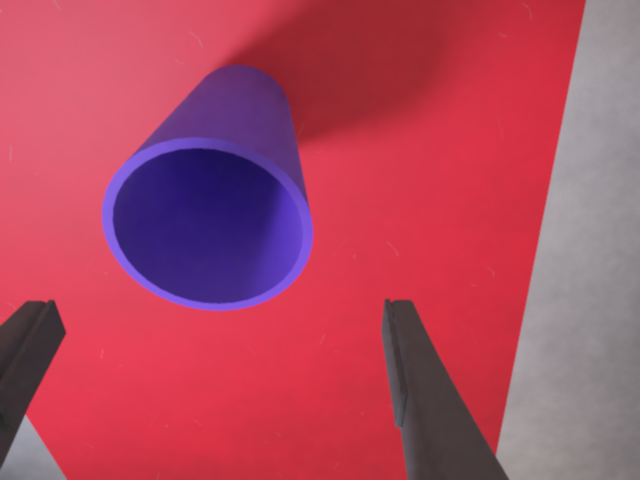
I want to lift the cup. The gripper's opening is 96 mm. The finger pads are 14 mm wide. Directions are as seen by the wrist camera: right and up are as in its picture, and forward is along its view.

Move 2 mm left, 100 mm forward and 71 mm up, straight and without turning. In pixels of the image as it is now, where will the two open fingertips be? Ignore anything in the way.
(157, 140) and (354, 140)

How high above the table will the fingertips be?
16 mm

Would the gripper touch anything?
Yes

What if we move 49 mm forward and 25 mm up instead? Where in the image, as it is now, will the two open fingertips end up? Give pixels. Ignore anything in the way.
(122, 235) and (367, 234)

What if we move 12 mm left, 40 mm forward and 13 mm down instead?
(80, 336) and (337, 335)

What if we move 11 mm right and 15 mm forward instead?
(117, 309) and (410, 308)

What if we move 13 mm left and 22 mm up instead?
(18, 243) and (339, 243)

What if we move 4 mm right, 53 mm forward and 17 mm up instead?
(135, 253) and (376, 253)

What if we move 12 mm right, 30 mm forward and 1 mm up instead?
(137, 300) and (407, 300)

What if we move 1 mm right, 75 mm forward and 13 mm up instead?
(147, 262) and (365, 262)

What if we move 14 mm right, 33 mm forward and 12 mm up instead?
(144, 269) and (410, 269)
